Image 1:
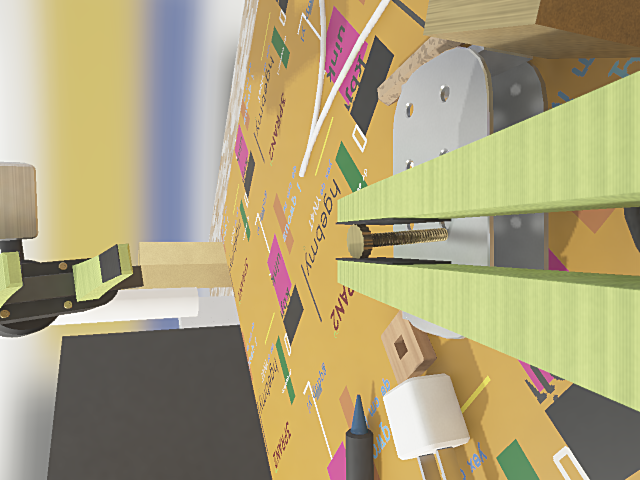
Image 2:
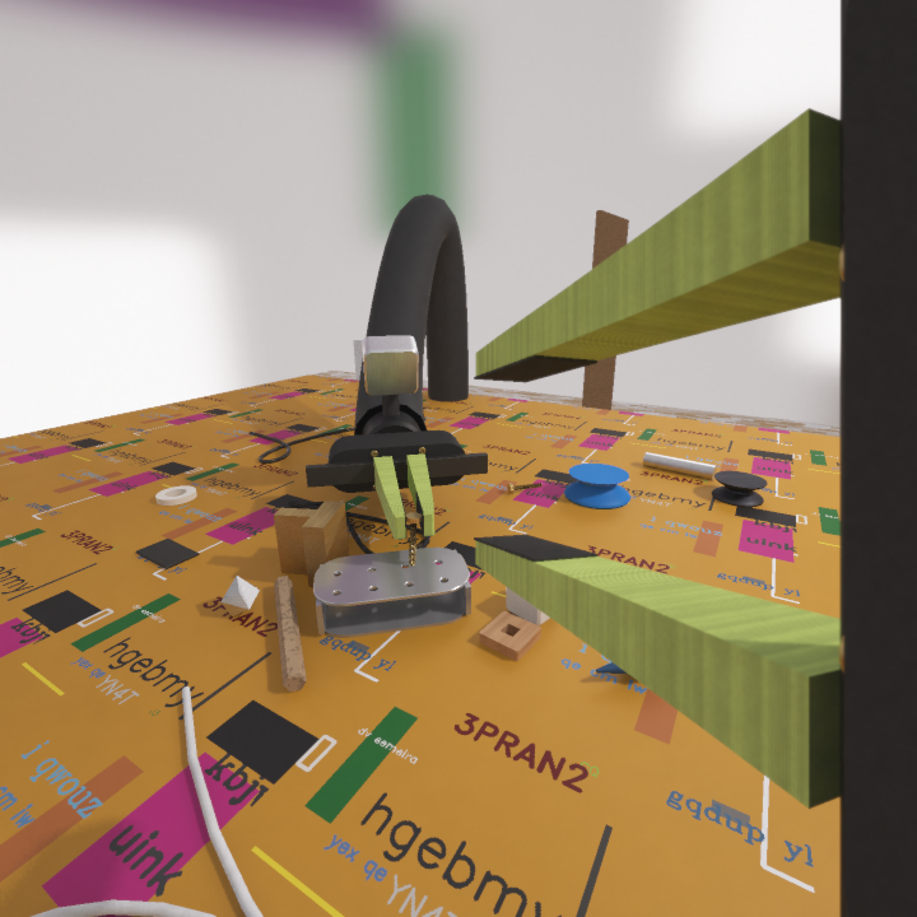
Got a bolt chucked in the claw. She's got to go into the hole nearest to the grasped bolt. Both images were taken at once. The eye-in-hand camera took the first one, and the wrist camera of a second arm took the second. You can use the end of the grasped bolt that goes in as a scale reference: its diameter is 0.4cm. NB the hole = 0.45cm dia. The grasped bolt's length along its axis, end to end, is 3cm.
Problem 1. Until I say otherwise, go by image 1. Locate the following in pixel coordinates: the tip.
[444, 234]
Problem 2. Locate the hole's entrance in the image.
[444, 221]
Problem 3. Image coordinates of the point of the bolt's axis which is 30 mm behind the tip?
[355, 241]
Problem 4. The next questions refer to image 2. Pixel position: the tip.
[412, 564]
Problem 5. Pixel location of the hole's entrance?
[405, 565]
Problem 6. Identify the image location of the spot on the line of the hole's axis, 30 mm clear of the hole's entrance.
[403, 518]
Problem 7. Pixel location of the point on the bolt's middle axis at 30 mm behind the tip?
[413, 515]
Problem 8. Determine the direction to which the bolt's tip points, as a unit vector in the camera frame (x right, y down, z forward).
[-0.06, 0.96, 0.27]
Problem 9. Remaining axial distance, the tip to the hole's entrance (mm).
0.3 mm
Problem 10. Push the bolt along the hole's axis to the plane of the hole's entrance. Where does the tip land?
[412, 564]
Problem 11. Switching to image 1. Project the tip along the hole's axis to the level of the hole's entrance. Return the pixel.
[444, 234]
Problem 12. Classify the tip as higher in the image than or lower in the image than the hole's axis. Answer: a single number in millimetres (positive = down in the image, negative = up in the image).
+3.7
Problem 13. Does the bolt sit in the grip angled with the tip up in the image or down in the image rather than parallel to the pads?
Up
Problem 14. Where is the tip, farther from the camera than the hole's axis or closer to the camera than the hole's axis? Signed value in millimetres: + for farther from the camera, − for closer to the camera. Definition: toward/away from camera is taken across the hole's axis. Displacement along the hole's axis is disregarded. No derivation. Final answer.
-0.4
